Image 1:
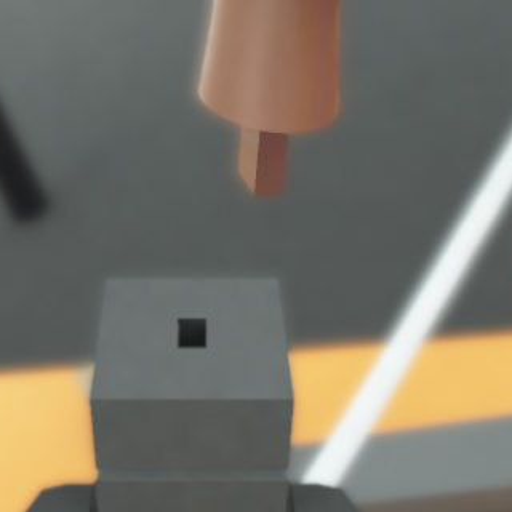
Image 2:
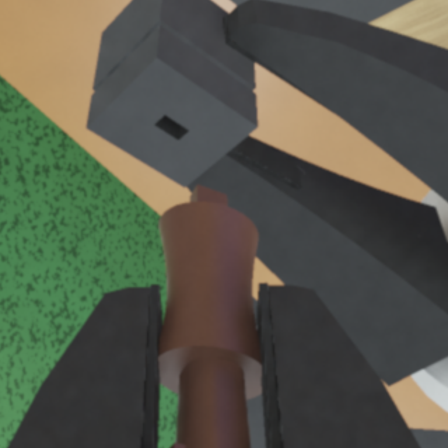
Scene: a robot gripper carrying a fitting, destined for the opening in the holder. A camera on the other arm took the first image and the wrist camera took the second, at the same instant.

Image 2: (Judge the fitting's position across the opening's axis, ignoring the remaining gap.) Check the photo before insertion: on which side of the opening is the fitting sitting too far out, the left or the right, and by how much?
The right, 5 mm
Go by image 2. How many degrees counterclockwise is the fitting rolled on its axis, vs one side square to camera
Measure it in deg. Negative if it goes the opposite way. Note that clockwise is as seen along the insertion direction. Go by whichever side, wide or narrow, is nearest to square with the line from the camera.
-27
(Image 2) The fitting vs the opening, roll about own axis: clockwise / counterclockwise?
Counterclockwise
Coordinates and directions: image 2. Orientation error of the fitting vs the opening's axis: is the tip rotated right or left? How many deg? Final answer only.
1 deg left
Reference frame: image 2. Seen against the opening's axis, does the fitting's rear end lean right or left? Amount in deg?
1 deg right
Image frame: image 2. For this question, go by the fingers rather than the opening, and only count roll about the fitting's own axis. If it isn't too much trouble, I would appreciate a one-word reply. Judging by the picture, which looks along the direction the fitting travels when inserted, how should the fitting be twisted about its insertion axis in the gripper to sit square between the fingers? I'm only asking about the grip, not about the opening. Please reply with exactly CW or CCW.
CCW
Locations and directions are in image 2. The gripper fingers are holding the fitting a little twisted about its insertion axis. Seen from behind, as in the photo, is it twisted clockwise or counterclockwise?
Clockwise
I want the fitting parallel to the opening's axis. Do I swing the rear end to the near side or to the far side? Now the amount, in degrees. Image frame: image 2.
2 deg to the far side
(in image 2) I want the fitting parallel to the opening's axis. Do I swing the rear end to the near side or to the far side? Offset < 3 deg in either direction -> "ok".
ok
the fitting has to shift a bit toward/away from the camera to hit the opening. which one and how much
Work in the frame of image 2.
away, 2 mm
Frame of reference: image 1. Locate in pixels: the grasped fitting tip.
(259,183)
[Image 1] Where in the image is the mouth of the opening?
(192,332)
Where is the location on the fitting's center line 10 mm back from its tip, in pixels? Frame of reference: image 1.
(272,41)
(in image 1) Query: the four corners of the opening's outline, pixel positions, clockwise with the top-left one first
(177,318), (206,318), (206,348), (177,348)
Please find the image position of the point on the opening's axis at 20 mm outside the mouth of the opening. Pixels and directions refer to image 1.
(192,98)
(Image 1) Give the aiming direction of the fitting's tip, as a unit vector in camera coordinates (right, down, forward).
[-0.04, 0.80, 0.60]
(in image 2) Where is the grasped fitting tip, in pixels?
(208,194)
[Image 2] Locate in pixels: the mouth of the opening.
(171,127)
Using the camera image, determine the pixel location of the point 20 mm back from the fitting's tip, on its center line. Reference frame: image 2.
(210,326)
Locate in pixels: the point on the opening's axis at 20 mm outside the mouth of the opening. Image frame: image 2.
(165,237)
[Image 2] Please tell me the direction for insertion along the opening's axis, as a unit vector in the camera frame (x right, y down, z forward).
[0.02, -0.72, 0.70]
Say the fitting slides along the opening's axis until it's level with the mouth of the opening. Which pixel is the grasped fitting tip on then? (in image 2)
(208,116)
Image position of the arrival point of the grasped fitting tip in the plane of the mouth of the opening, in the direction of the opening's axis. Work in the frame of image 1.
(251,350)
